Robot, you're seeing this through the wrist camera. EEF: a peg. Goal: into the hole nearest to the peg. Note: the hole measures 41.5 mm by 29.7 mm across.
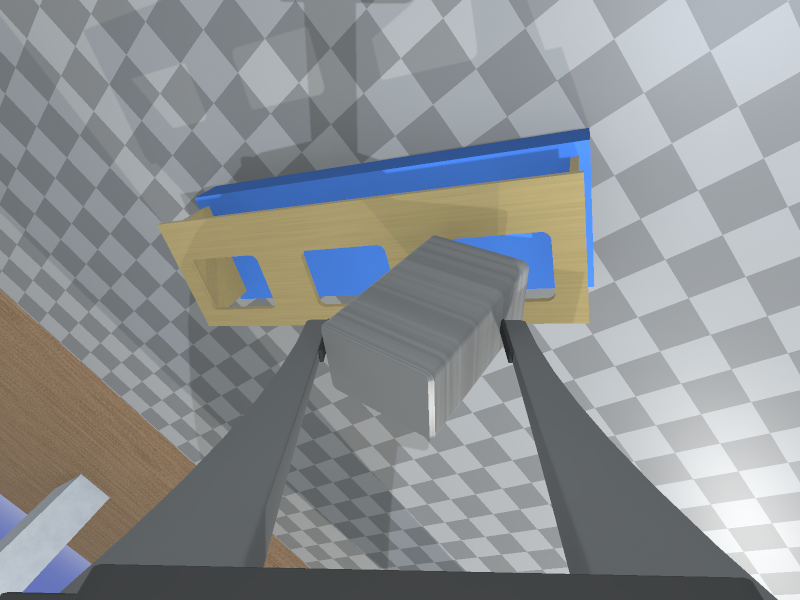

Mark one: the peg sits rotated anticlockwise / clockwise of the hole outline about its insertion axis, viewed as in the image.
clockwise

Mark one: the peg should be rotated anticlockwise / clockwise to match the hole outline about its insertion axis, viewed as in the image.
anticlockwise

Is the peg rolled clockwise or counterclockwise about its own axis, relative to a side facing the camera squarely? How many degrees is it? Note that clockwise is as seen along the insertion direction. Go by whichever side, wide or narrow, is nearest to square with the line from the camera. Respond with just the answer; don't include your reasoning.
counterclockwise, 33°

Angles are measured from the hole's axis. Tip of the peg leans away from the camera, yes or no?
No

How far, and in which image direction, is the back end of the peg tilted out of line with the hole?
16° to the left
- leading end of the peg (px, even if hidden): (476, 277)
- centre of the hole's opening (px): (497, 270)
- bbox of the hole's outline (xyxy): [440, 231, 556, 303]
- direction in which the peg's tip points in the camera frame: [0.58, -0.52, 0.63]
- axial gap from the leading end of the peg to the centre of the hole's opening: 8.6 mm
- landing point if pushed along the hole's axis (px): (480, 267)
